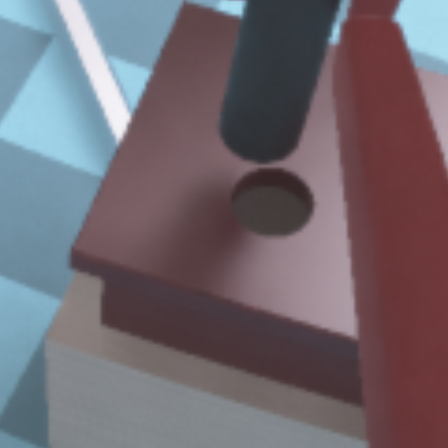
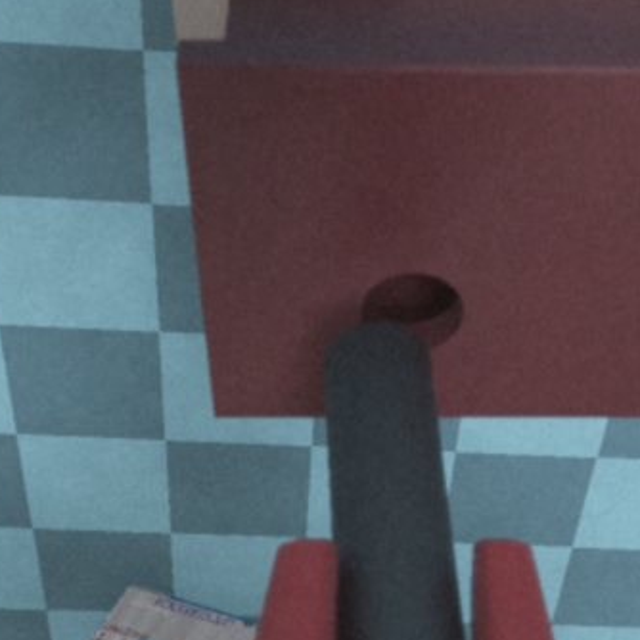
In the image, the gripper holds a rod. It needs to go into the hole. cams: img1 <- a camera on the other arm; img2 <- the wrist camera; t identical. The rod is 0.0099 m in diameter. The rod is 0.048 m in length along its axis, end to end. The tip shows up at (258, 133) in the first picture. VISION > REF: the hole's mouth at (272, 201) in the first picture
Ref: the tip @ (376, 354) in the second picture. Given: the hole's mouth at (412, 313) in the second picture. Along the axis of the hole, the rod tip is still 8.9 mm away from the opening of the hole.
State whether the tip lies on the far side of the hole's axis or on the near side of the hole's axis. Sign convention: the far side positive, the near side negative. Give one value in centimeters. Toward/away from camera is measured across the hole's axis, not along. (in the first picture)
0.33

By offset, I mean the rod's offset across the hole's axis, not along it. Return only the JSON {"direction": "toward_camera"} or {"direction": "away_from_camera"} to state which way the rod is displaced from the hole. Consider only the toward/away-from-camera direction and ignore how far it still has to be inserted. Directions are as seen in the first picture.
{"direction": "away_from_camera"}

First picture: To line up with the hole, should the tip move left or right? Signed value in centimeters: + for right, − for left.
0.32

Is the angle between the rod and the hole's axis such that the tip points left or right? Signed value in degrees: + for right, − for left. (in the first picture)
-3
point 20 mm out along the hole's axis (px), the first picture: (292, 104)
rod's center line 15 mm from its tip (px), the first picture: (278, 56)
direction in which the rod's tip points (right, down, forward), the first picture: [-0.07, 0.69, 0.72]
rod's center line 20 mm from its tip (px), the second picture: (390, 520)
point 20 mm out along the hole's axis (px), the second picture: (418, 464)
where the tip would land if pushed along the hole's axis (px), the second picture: (375, 291)
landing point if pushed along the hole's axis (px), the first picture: (251, 175)

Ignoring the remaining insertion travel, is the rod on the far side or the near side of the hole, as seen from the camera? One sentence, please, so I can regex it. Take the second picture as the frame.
It is on the near side.

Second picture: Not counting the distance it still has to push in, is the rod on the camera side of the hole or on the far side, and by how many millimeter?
On the camera side, 3.0 mm.
